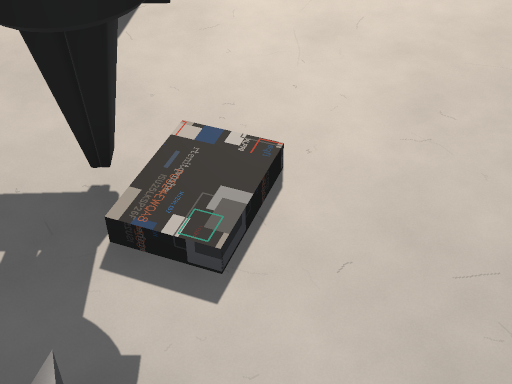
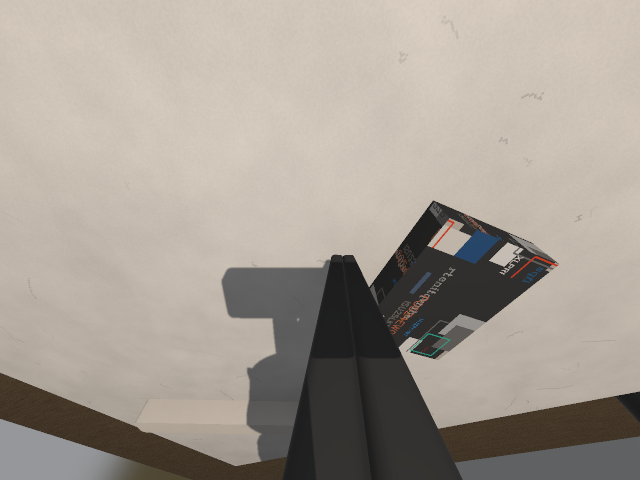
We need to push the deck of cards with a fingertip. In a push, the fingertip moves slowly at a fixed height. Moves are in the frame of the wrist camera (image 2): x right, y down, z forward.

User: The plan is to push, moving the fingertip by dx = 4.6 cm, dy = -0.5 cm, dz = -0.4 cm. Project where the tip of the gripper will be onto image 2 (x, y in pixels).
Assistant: [445, 257]

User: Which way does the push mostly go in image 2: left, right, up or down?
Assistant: right

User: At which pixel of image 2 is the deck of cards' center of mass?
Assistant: [436, 293]

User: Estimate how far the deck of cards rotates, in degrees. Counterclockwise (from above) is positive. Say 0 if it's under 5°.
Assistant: -25

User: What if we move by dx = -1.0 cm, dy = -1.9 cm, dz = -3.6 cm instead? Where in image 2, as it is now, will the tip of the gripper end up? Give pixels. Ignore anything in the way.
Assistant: [318, 220]

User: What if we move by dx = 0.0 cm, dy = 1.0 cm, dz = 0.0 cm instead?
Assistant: [341, 287]
